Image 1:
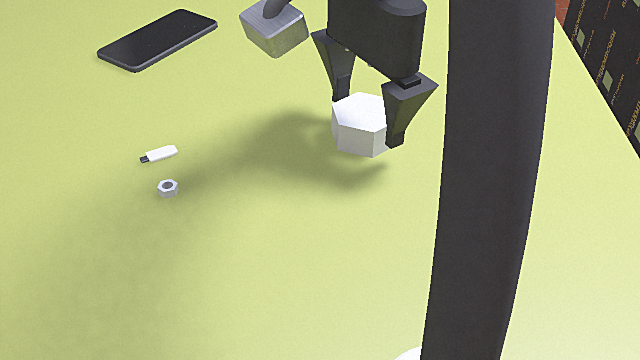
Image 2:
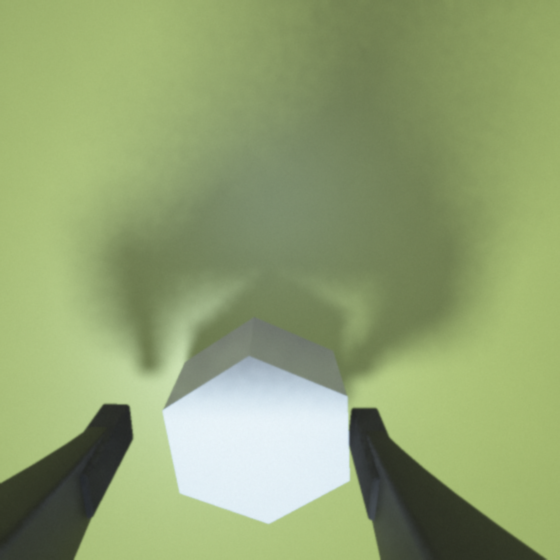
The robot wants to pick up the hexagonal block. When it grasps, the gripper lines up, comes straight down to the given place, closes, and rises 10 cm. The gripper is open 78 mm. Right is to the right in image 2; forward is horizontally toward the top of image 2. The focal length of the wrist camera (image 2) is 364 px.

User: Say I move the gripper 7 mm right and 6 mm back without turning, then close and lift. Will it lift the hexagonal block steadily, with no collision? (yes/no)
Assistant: yes

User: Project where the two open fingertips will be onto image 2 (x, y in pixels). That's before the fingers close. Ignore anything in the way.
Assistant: (153, 435) and (366, 437)

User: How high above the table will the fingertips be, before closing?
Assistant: 24 mm
